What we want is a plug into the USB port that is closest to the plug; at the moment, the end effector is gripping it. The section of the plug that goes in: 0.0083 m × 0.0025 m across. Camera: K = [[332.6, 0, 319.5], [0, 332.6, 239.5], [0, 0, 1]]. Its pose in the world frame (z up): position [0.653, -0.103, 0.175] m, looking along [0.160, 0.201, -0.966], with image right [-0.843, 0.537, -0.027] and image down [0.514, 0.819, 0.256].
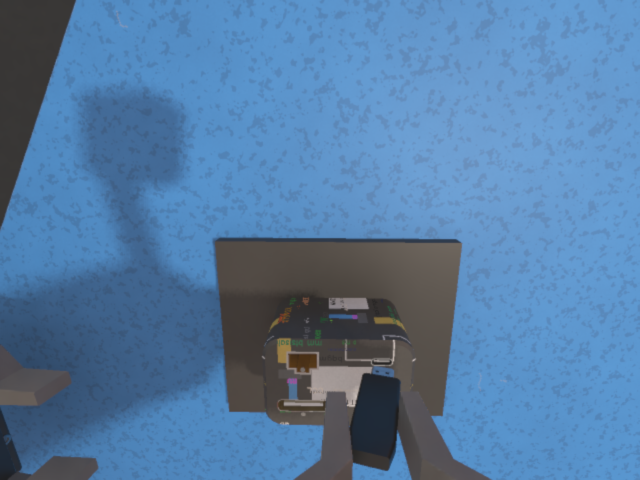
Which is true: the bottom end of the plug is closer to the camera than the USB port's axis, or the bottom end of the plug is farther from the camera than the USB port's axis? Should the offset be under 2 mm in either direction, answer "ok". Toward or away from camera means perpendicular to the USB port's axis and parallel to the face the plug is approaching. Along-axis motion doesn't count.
Closer
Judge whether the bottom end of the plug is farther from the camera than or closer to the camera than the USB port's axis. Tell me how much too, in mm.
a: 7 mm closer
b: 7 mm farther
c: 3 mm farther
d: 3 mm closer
a
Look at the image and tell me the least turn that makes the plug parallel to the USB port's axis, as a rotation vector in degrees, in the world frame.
[-7, -12, 0]
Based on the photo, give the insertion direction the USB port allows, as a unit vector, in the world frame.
[0.00, 0.00, -1.00]
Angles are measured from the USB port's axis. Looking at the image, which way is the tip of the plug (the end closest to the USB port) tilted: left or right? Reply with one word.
right
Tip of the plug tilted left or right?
Right
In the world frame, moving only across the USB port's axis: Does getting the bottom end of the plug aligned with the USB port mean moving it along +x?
Yes
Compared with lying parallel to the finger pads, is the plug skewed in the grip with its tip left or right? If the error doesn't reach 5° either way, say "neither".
Right
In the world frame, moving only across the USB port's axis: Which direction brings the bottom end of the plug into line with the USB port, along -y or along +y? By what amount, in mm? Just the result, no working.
+y, 7 mm
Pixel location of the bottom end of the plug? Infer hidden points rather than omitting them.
(383, 369)
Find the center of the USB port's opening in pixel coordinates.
(381, 362)
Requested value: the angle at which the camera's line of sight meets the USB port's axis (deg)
36°
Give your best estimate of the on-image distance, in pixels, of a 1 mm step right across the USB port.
2.4
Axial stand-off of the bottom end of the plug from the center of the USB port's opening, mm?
14 mm
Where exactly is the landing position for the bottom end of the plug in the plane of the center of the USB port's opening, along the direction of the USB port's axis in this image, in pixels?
(377, 347)
